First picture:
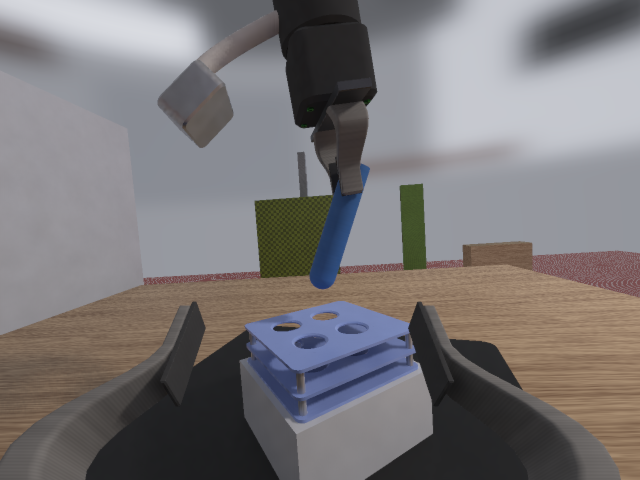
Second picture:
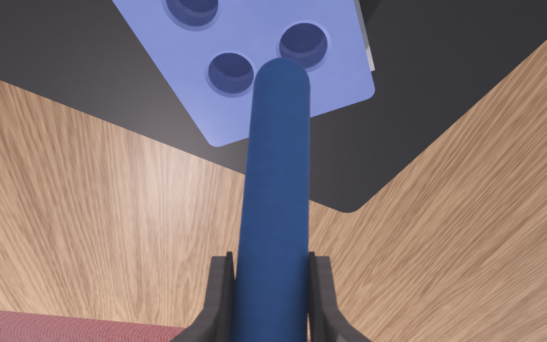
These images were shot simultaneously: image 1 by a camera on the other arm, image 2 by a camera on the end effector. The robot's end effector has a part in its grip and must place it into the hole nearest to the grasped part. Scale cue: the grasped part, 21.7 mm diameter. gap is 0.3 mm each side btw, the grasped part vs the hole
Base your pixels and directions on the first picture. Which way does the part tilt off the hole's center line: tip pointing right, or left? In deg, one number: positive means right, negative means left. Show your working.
Tip at (318, 288)
50 mm back along its center line: (336, 230)
If it were straight, that would be at (314, 227)
The difference has a component of 22.0 px right
At about 1.23 px/mm, that's 22.0 / 1.23 = 17.9 mm
Its rear end leans asin(17.9 / 50) = 21° that way, so its tip points left
Answer: -21
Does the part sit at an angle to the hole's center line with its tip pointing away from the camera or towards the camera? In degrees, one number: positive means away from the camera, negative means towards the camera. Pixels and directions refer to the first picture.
-1
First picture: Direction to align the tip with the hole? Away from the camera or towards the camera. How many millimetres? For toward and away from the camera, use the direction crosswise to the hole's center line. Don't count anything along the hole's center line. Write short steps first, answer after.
The first picture: tip at (318, 288), hole at (324, 315)
The second picture: tip at (283, 65), hole at (303, 47)
Let g be the gap along the axis, d the offset away from the first picture's camera, and s the offset to the right in the first picture
s ≈ -3.5 mm
In the first picture it looks 21.6 mm out along the axis: 0.95 g + 0.32 d = 21.6
In the second picture it looks -8.7 mm across the axis (right is positive): 0.94 d - 0.35 s = -8.7
Solving: g = 26.3 mm, d = -10.6 mm
Answer: 10.6 mm away
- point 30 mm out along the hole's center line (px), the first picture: (322, 280)
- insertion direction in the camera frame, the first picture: [0.07, 1.00, 0.06]
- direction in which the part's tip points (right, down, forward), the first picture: [-0.29, 0.95, 0.06]
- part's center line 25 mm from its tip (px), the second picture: (280, 118)
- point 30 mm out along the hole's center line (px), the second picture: (307, 82)
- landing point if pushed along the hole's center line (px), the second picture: (282, 36)
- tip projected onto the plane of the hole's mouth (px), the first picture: (320, 319)
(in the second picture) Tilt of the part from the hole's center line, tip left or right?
right
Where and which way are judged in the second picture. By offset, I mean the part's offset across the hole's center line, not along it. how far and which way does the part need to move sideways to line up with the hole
9.1 mm right
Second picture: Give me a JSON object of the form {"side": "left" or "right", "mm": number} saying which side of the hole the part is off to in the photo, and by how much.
{"side": "left", "mm": 9.1}
